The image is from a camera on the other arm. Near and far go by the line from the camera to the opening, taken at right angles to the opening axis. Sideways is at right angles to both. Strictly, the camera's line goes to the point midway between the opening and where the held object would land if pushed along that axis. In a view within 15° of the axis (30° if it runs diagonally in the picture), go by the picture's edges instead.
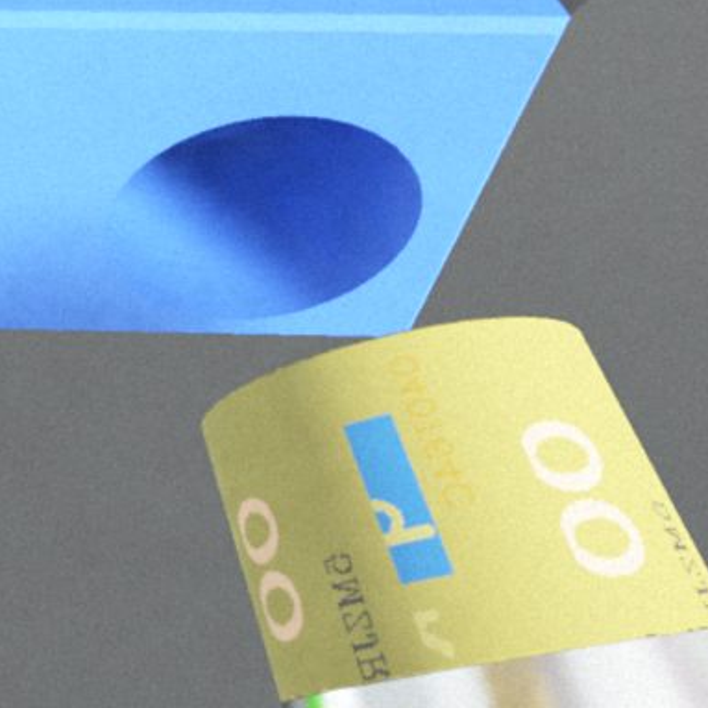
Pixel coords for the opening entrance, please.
(259, 227)

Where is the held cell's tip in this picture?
(382, 385)

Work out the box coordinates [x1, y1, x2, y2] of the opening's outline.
[103, 116, 421, 319]

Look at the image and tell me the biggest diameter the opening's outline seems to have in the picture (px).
322 px

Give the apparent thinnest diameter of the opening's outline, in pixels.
198 px

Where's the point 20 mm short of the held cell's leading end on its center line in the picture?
(484, 639)

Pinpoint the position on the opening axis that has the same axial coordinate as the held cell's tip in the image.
(315, 410)

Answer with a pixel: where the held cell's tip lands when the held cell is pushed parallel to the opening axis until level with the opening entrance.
(314, 202)

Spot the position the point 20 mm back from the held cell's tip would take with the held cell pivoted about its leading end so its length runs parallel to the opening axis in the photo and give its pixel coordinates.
(470, 624)

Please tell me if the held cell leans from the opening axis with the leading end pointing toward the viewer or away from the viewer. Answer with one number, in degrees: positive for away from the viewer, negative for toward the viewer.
-17

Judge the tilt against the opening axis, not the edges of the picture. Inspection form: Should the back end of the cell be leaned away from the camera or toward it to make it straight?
The back end should be leaned 17° toward the camera.

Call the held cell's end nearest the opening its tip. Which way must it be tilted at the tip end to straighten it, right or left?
right

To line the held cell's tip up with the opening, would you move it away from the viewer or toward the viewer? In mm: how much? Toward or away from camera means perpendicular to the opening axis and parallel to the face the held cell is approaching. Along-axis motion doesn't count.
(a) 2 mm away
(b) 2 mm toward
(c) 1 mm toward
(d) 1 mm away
a

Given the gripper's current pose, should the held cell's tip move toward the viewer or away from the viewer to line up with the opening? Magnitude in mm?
away, 2 mm
